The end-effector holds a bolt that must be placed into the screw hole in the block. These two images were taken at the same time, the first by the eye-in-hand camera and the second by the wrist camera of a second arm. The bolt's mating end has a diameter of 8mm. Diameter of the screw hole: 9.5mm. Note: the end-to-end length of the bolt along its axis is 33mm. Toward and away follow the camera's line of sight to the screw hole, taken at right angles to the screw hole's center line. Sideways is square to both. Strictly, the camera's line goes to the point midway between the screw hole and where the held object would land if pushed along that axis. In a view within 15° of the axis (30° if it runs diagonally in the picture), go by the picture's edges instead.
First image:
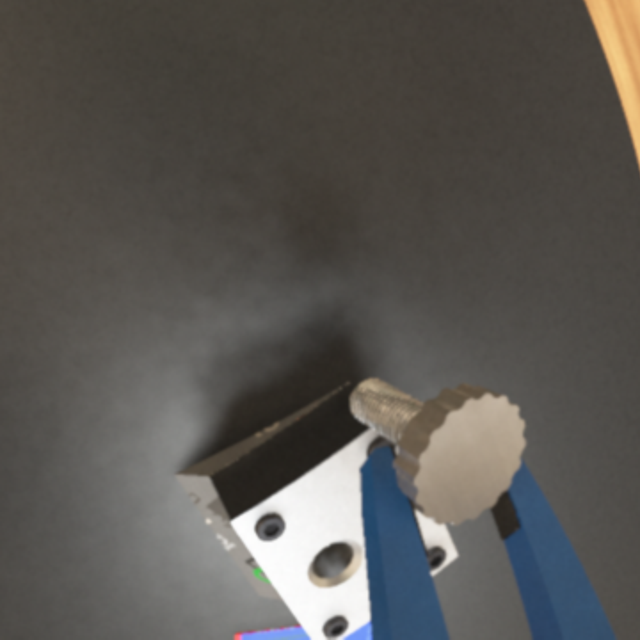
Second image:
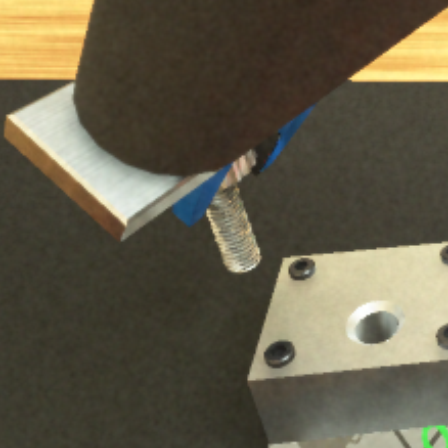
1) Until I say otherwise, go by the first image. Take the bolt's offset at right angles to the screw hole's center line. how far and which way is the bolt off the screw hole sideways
26.3 mm right

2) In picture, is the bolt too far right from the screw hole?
Yes

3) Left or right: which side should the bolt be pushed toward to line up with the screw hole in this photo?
left

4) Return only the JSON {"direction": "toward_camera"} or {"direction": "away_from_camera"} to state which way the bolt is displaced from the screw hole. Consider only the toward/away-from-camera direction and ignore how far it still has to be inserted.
{"direction": "toward_camera"}

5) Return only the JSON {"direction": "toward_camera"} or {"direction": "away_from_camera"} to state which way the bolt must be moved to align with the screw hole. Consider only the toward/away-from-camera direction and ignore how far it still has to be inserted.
{"direction": "away_from_camera"}
